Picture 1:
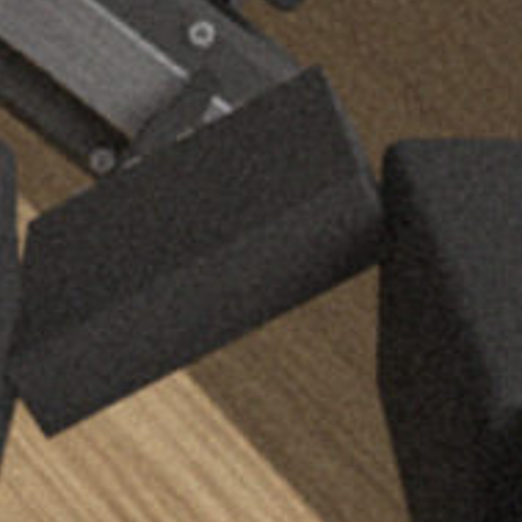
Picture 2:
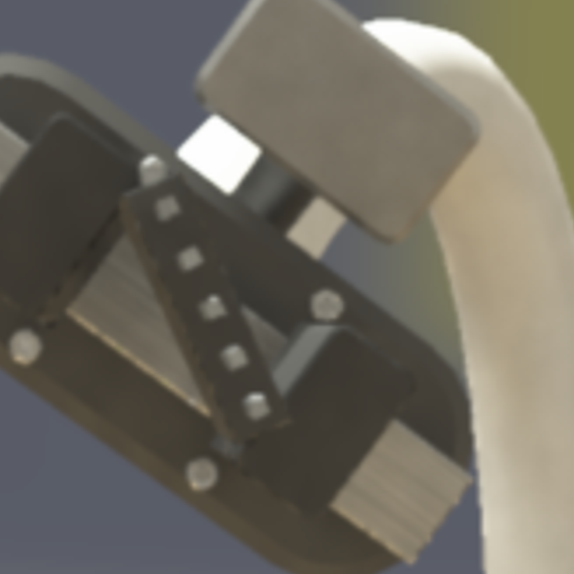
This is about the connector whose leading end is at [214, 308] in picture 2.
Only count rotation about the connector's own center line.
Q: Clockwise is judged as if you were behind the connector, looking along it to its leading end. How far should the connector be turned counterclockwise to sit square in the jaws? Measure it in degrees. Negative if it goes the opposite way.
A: -29
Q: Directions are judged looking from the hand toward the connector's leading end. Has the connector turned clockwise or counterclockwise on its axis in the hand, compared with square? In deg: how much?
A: Counterclockwise, 29°
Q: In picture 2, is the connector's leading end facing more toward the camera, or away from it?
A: Toward
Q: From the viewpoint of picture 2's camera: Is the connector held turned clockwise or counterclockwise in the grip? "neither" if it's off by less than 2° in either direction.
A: Clockwise
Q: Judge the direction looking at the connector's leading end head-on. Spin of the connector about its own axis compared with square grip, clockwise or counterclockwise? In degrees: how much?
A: Clockwise, 29°
